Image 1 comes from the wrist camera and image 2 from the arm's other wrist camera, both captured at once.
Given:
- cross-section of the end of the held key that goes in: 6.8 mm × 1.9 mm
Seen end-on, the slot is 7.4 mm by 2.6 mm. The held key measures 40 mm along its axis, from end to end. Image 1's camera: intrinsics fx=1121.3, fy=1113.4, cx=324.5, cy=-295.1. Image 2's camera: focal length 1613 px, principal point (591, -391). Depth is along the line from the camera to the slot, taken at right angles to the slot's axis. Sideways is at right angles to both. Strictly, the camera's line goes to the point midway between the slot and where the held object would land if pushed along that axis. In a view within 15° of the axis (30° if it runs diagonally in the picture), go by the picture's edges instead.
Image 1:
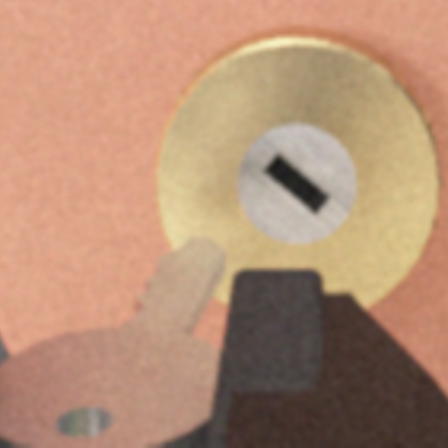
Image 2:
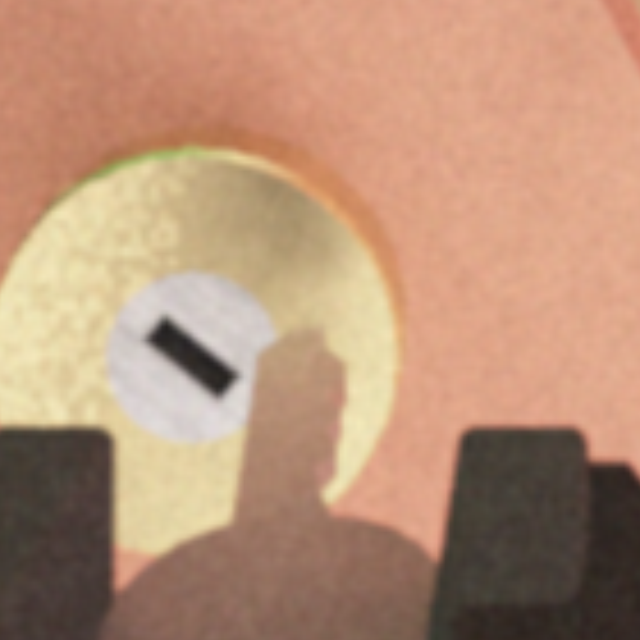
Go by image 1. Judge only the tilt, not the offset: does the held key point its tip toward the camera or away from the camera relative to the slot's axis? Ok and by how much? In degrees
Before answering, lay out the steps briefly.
Tip at (199, 246)
30 mm back along its center line: (109, 399)
If it were straight, that would be at (145, 431)
The difference has a component of 21.0 px toward the camera
At about 13.3 px/mm, that's 21.0 / 13.3 = 1.6 mm
Its rear end leans asin(1.6 / 30) = 3° that way, so its tip points away from the camera
Final answer: away, 3 deg
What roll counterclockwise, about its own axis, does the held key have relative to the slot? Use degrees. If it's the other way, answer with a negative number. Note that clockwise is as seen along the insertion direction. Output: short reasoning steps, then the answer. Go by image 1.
Across its tip, its midline runs from (189, 246) to (209, 247)
Matched to the slot, that would run from (192, 239) to (206, 253)
So it's rolled about 39° counterclockwise
Final answer: +39
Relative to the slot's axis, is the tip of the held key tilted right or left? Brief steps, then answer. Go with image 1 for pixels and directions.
Tip at (199, 246)
30 mm back along its center line: (109, 399)
If it were straight, that would be at (145, 431)
The difference has a component of 41.7 px left
At about 13.24 px/mm, that's 41.7 / 13.24 = 3.1 mm
Its rear end leans asin(3.1 / 30) = 6° that way, so its tip points right
Final answer: right
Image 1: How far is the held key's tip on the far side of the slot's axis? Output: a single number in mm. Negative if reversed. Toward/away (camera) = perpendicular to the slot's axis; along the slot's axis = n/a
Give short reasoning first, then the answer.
Image 1: tip at (199, 246), slot at (296, 183)
Image 2: tip at (310, 339), slot at (192, 357)
Let g be the gap along the axis, d the offset away from image 1's camera, and s the offset to the right in image 1
s ≈ -8.6 mm
In image 1 it looks 7.1 mm out along the axis: 0.38 g + 0.92 d + 0.08 s = 7.1
In image 2 it looks -4.0 mm out along the axis: 0.47 g - 0.86 d + 0.2 s = -4.0
Solving: g = 6.1 mm, d = 6.0 mm
Final answer: +6.0
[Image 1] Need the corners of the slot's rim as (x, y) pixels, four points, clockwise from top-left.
(277, 152), (331, 196), (315, 215), (262, 170)
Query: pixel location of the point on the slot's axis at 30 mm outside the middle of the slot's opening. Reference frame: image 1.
(278, 335)
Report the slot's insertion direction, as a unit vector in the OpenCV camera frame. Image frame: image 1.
[0.02, 0.02, 1.00]
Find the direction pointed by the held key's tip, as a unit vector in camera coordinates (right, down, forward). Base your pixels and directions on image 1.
[0.12, 0.09, 0.99]
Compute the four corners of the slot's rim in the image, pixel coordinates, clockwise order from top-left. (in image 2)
(164, 312), (242, 374), (220, 401), (142, 339)
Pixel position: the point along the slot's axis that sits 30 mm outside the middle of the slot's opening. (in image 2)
(72, 616)
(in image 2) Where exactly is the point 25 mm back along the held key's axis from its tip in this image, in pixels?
(285, 581)
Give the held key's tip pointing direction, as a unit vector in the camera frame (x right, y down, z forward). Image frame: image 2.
[-0.12, -0.09, 0.99]
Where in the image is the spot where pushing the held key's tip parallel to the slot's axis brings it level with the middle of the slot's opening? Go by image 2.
(322, 301)
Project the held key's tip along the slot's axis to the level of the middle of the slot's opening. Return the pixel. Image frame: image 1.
(207, 221)
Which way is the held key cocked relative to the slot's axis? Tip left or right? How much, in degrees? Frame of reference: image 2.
left, 6 deg
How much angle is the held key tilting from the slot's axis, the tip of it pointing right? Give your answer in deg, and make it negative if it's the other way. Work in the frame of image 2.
-6
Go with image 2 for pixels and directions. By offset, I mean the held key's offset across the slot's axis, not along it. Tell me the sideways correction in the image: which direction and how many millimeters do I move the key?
Left, 7.5 mm
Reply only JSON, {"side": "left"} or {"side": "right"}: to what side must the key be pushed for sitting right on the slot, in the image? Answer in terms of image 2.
{"side": "left"}
